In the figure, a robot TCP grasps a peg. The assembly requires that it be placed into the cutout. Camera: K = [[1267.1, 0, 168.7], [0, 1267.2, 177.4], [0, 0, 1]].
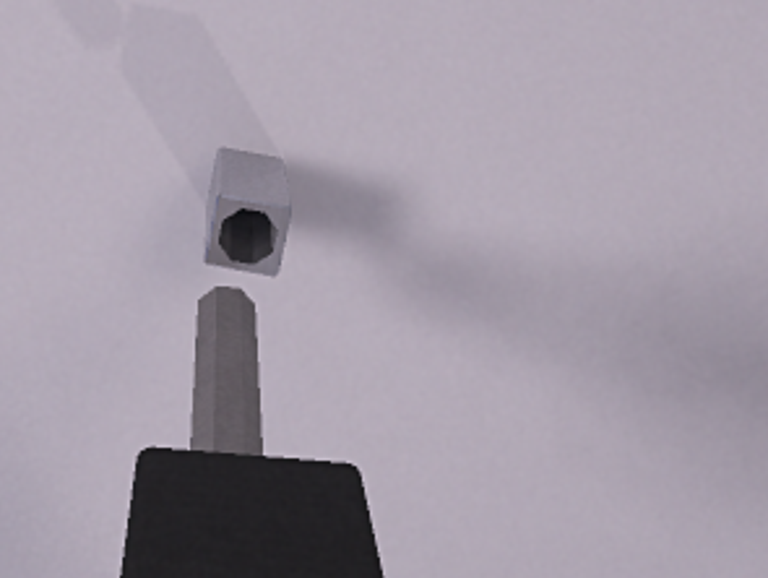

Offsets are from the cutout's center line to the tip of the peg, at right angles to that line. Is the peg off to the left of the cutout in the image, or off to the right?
It's off to the left.

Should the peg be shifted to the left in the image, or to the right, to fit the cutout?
It should be shifted to the right.

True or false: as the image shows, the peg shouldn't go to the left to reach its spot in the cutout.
True

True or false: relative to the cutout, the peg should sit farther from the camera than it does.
False

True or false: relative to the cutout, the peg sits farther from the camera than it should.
True

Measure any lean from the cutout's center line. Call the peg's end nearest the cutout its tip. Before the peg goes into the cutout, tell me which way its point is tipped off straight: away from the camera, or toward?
Toward

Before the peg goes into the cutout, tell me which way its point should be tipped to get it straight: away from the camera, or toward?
Away
